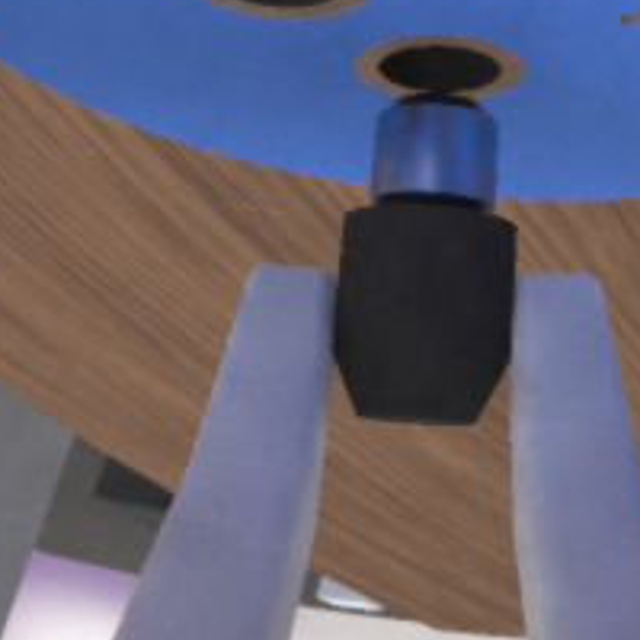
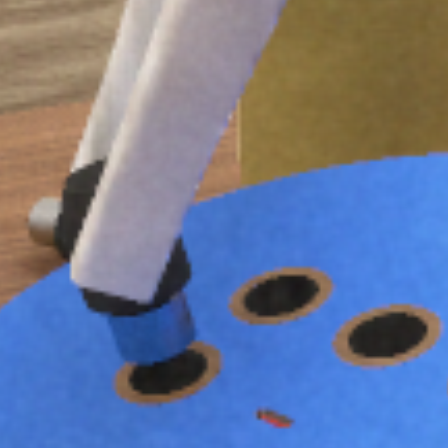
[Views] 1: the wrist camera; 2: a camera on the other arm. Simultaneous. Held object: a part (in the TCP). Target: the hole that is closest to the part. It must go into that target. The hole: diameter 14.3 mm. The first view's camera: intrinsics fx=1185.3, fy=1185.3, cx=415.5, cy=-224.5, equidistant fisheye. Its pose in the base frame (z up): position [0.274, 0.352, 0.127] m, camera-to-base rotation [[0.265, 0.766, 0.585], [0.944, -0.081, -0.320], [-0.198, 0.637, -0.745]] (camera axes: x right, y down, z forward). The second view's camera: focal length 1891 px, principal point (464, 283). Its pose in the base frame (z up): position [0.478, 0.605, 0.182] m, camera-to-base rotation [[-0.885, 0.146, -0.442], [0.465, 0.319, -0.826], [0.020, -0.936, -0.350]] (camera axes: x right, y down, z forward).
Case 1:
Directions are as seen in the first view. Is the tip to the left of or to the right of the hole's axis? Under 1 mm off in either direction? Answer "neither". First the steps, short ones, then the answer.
Tip at (439, 106), hole at (439, 69)
Gap along the axis ≈ 4.5 mm
Pushed straight in, it lands at (440, 70)
Its miss has a component of 0.6 px to the right
Scale that way ≈ 8.69 px/mm
Offset = 0.6 / 8.69 = 0.1 mm
Answer: neither
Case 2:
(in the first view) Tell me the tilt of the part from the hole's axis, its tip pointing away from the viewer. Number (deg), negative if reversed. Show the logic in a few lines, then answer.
If it were straight, the part would be seen about 69° from end-on
It's seen about 71° from end-on
Its rear end leans 71 - 69 = 2° away from the viewer, so its tip points toward the viewer
Answer: -2
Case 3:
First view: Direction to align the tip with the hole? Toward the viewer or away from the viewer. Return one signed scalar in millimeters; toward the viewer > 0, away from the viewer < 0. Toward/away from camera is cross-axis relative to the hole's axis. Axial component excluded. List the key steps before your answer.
The first view: tip at (439, 106), hole at (439, 69)
The second view: tip at (161, 351), hole at (168, 371)
Let g be the gap along the axis, d the offset away from the first view's camera, and s the offset to the right in the first view
s ≈ 0.1 mm
In the first view it looks 4.2 mm out along the axis: 0.92 g + 0.38 d = 4.2
In the second view it looks -0.2 mm across the axis (right is positive): -1.0 d - 0.09 s = -0.2
Solving: g = 4.5 mm, d = 0.2 mm
Answer: 0.2
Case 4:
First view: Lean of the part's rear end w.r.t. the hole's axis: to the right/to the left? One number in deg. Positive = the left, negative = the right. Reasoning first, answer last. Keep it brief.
Tip at (439, 106)
30 mm back along its center line: (419, 367)
If it were straight, that would be at (429, 366)
The difference has a component of 10.1 px to the left
At about 9.56 px/mm, that's 10.1 / 9.56 = 1.1 mm
Its rear end leans asin(1.1 / 30) = 2° that way, so its tip points to the right
Answer: 2
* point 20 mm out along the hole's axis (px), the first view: (434, 236)
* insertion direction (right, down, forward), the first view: [0.04, -0.80, 0.60]
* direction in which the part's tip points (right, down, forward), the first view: [0.07, -0.82, 0.57]
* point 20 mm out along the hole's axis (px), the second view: (139, 278)
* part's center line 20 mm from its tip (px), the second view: (128, 255)
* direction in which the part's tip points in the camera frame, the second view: [0.20, 0.84, 0.50]
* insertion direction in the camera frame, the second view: [0.16, 0.84, 0.52]
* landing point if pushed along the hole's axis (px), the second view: (167, 372)
